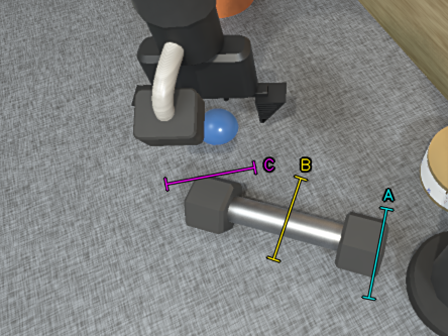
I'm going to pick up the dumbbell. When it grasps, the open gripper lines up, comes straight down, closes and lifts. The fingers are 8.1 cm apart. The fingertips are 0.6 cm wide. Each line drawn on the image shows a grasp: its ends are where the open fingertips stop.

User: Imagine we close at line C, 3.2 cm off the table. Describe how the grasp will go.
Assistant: It slips out as the fingers close.
